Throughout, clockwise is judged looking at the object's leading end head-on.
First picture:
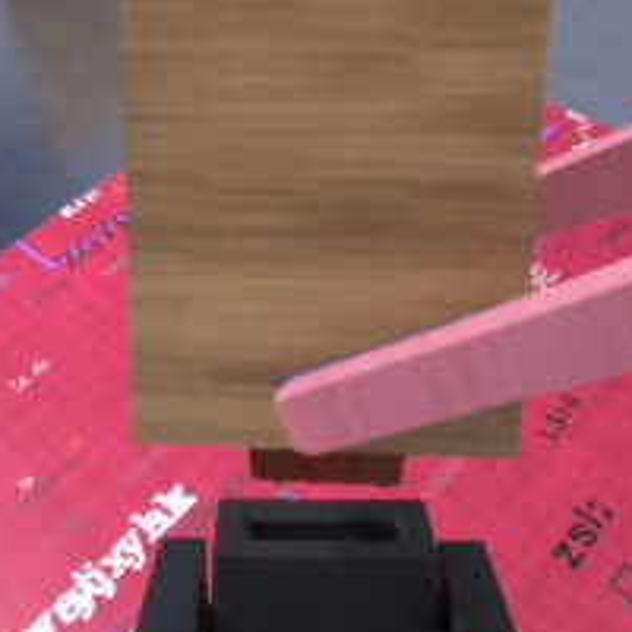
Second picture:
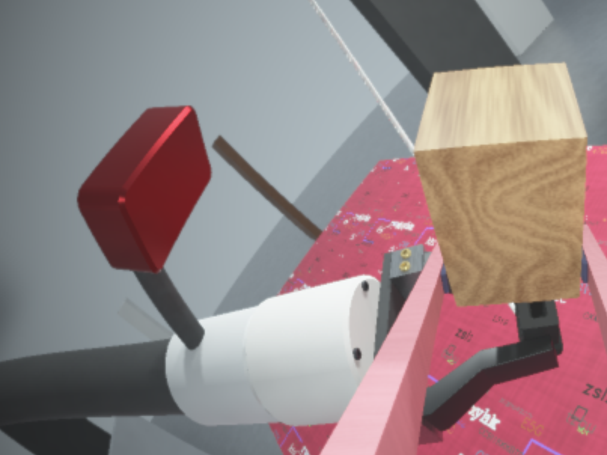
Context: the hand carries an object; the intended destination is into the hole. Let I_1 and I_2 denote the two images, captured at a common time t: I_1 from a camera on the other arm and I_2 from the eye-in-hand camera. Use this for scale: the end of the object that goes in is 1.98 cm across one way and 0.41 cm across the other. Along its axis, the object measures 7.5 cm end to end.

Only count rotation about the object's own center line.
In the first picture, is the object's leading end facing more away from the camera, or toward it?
Away
